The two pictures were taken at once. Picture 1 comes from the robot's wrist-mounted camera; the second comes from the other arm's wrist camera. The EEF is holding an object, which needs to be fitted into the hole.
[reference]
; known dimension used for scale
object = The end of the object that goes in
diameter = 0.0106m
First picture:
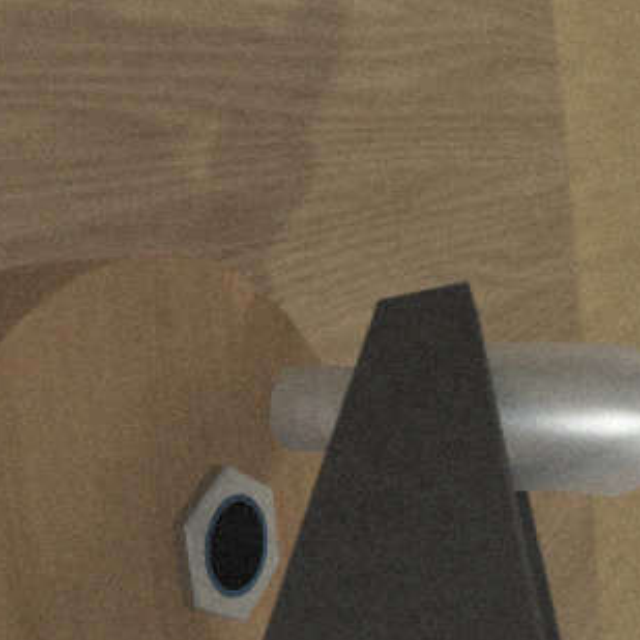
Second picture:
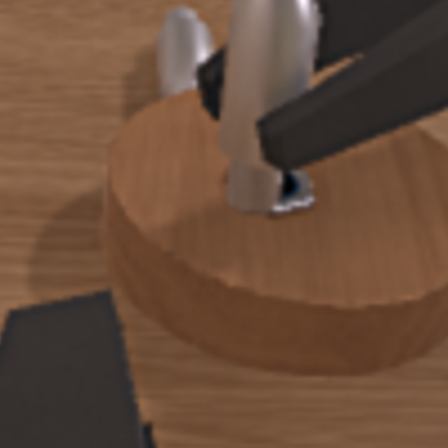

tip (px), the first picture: (282, 407)
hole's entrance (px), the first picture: (237, 546)
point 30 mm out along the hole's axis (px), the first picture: (454, 569)
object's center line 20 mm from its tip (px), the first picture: (428, 413)
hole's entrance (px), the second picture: (270, 182)
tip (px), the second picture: (251, 205)
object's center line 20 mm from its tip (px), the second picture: (262, 119)
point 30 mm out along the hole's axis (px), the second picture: (292, 59)
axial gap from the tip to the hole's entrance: 5.0 mm
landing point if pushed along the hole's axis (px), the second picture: (247, 225)
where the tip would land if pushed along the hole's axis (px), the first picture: (249, 406)

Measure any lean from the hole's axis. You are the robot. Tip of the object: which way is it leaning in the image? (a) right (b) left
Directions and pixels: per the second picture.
a

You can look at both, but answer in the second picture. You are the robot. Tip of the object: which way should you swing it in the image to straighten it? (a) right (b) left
b

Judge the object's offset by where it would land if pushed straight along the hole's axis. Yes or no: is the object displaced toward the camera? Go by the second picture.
Yes

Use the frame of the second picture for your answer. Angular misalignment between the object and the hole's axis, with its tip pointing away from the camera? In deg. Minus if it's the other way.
-1

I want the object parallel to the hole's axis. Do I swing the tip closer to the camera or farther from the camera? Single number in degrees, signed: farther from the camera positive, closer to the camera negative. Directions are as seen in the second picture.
+1

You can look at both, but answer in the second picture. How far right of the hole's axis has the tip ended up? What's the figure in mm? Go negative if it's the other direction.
-3.1

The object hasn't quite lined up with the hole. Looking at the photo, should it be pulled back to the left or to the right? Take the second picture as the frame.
It should be pulled back to the right.

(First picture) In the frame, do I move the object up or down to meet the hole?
down

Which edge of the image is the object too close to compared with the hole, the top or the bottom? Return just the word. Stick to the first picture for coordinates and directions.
top
